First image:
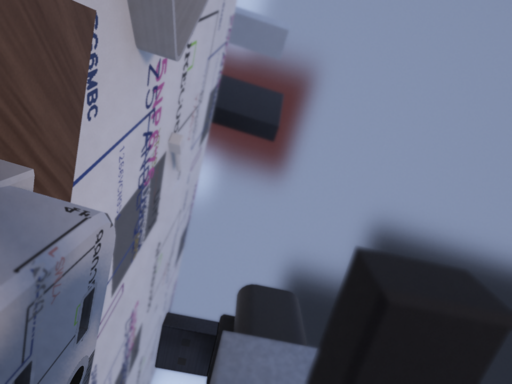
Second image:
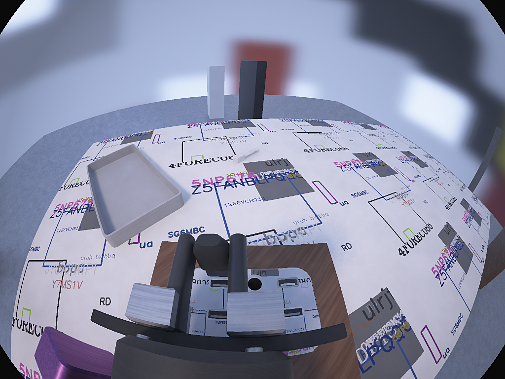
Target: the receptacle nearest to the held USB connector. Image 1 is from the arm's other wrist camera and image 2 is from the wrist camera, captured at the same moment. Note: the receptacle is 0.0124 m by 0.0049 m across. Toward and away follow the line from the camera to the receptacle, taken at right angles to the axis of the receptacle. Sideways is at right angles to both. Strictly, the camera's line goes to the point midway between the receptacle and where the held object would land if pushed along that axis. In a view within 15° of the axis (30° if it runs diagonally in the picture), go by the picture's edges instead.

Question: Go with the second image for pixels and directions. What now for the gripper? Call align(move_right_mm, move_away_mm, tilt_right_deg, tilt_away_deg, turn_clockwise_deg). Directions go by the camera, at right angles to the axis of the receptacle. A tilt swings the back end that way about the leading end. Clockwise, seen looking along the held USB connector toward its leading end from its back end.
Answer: align(-0.4, 0.6, 3, -3, 0)
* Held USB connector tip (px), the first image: (160, 339)
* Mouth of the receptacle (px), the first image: (85, 315)
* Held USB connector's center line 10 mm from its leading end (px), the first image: (204, 347)
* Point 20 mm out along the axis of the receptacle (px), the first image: (173, 339)
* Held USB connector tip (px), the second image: (218, 273)
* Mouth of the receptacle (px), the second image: (220, 283)
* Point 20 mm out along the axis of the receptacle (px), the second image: (217, 270)
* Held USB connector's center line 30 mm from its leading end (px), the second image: (208, 241)
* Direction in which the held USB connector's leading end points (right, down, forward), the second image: [0.00, 0.79, 0.61]
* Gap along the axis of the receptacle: 17.4 mm
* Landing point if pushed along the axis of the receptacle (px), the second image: (221, 284)
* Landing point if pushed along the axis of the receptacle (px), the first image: (83, 319)
